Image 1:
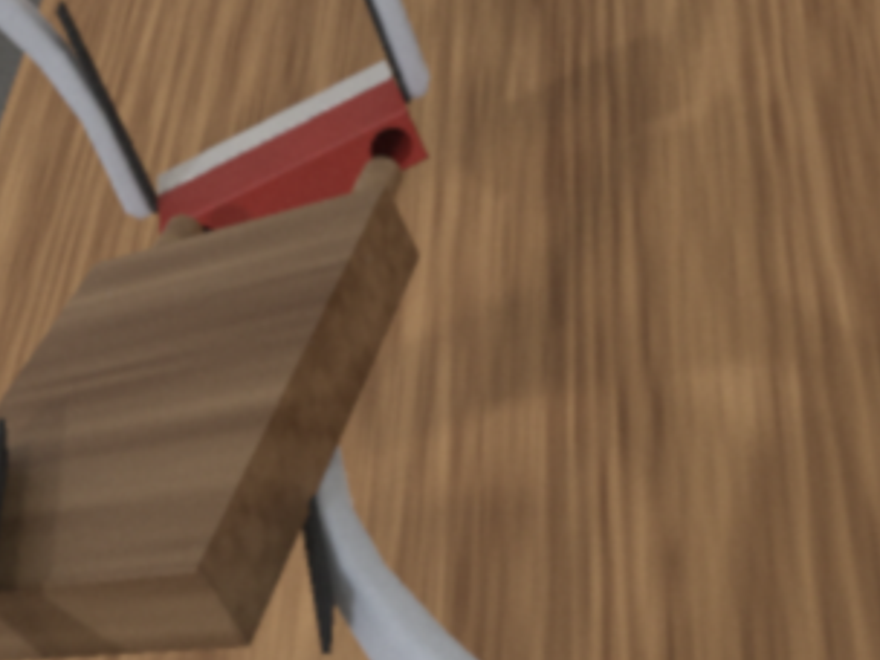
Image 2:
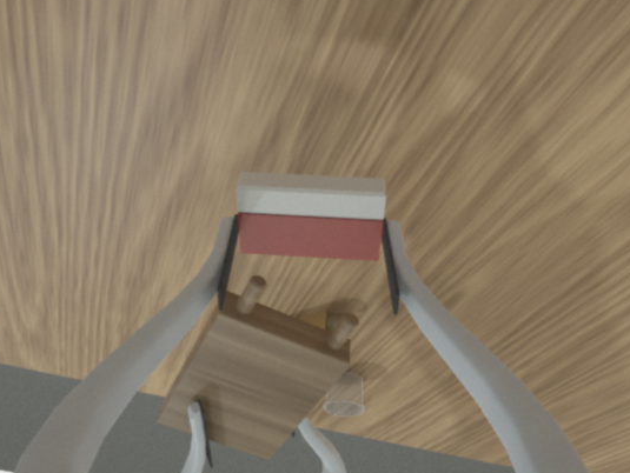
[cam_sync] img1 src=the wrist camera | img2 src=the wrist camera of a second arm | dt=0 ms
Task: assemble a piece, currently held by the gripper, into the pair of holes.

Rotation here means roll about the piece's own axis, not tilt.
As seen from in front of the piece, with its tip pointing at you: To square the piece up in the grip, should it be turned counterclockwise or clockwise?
counterclockwise
